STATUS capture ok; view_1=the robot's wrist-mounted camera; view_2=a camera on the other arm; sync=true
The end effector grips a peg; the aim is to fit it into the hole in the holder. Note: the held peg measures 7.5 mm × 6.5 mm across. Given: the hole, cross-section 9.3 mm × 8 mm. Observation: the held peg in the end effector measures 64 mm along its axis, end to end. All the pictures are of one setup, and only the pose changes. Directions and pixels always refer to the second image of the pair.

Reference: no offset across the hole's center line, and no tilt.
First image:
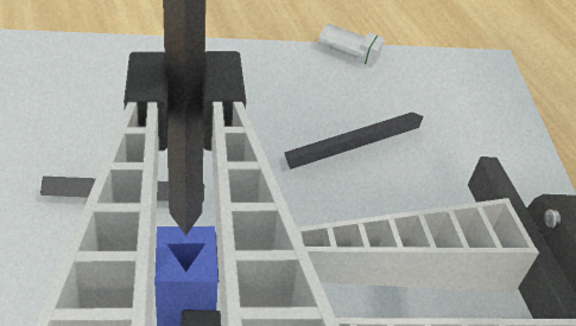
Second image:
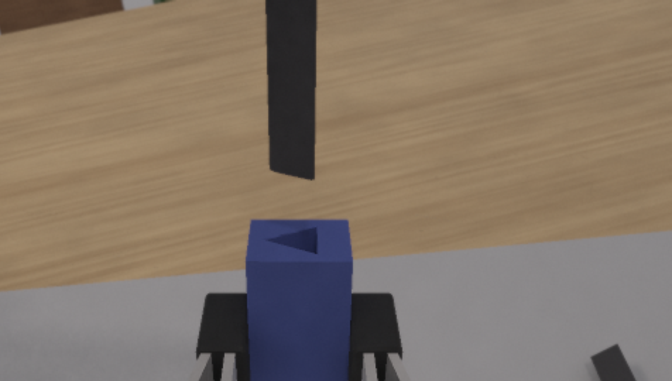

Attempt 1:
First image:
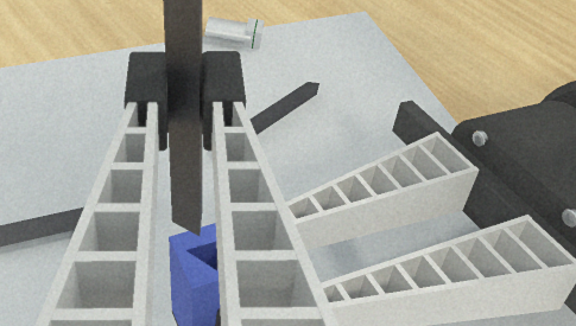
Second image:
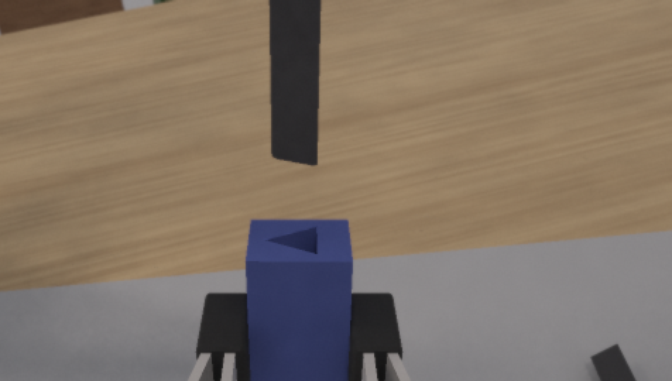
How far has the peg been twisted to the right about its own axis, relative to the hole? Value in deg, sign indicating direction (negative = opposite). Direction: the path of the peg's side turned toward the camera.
4

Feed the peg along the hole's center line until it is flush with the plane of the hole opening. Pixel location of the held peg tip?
[300, 227]
